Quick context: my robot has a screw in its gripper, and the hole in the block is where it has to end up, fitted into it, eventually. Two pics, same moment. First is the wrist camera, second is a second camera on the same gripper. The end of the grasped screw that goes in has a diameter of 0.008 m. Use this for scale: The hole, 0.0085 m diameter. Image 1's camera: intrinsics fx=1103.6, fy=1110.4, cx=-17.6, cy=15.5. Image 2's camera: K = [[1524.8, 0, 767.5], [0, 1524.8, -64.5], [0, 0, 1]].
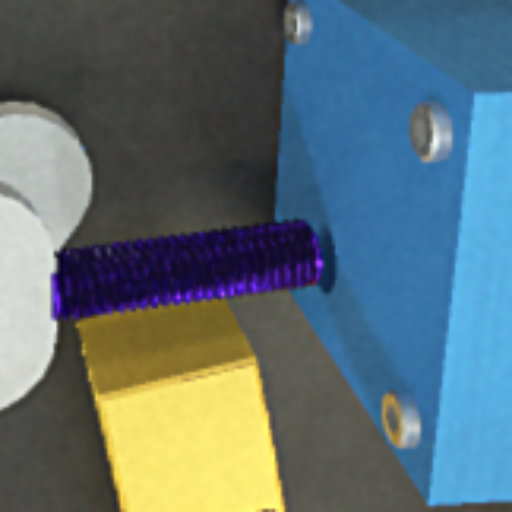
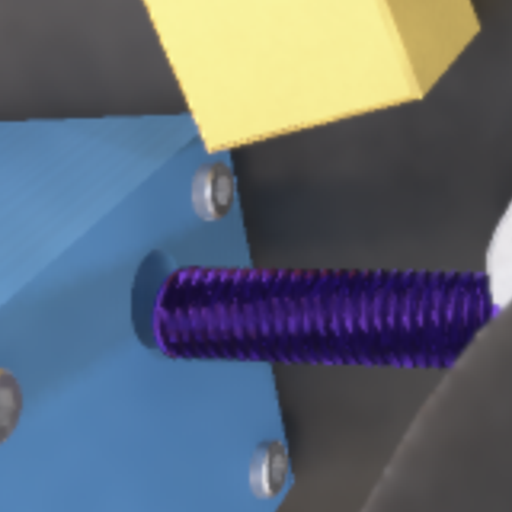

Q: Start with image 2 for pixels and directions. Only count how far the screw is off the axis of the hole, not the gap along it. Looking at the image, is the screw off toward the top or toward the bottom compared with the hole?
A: It's off toward the bottom of the image.
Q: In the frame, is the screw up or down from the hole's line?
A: It's down from the line in the frame.
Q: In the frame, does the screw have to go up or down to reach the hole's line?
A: It has to go up in the frame.
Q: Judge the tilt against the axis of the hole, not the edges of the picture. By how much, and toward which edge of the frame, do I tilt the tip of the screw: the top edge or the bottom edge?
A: 3° toward the bottom edge
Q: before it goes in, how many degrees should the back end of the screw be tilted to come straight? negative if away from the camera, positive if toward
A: -7°
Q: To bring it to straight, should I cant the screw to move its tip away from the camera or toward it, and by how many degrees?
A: Tip toward the camera, 7°
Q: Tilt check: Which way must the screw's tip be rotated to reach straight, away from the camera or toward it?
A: The tip must be rotated 7° toward the camera.
